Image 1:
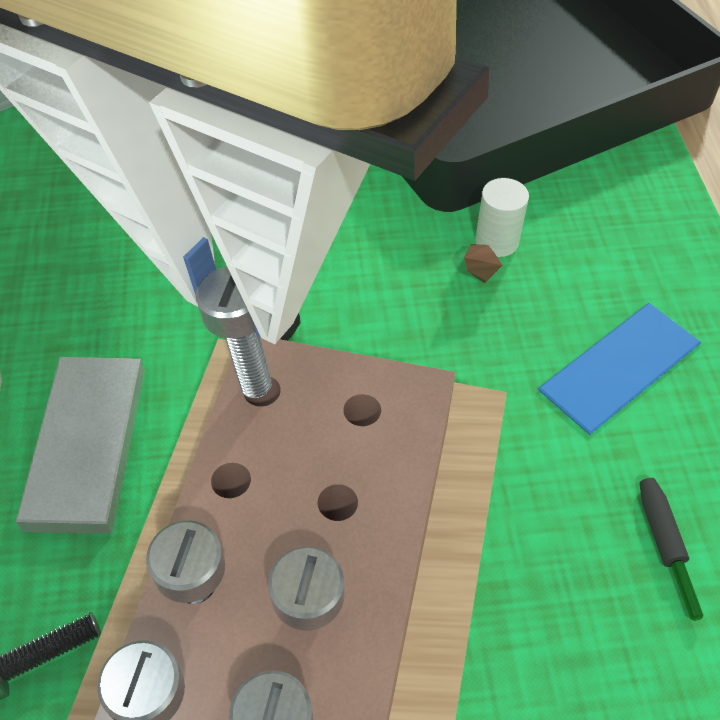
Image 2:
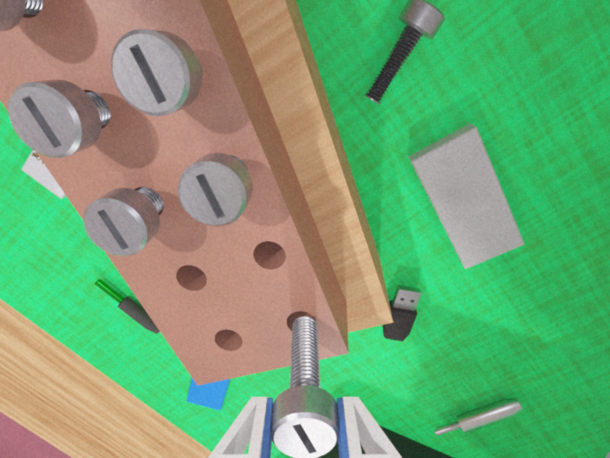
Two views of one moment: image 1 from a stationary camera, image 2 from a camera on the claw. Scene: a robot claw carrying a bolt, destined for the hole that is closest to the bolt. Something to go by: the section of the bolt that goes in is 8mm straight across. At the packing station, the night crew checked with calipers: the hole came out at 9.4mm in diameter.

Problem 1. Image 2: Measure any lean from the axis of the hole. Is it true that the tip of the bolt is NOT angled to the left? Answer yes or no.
no
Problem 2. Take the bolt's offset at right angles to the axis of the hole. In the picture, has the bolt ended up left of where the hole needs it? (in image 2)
No
